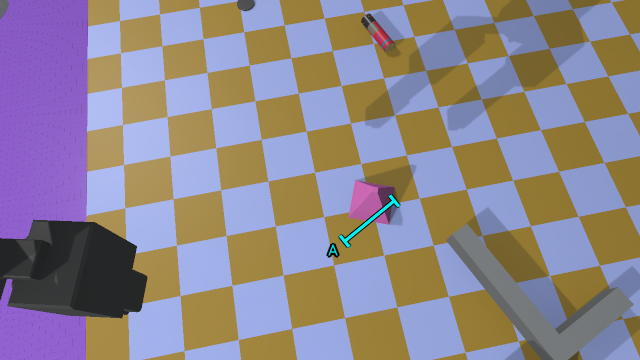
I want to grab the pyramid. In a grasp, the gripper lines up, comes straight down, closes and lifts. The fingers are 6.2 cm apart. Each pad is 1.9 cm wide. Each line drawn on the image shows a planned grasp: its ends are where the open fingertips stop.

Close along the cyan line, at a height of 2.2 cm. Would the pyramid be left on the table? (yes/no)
yes
